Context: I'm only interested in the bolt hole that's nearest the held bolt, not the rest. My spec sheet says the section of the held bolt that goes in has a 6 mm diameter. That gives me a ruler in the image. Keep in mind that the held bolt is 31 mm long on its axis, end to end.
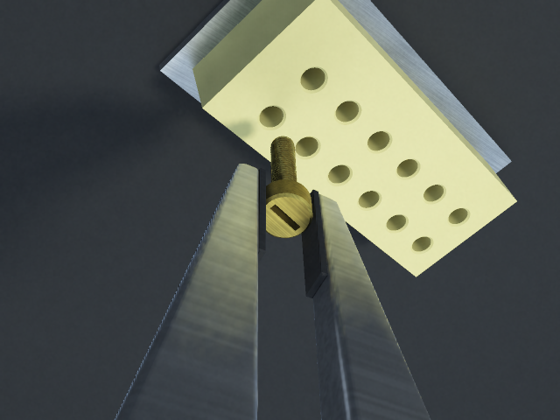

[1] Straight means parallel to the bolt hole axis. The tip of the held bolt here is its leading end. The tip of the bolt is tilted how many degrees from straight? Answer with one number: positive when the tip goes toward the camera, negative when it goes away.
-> -9°

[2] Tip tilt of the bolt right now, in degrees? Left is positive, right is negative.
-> -9°

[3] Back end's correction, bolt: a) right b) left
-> a

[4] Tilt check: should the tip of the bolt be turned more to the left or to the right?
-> left
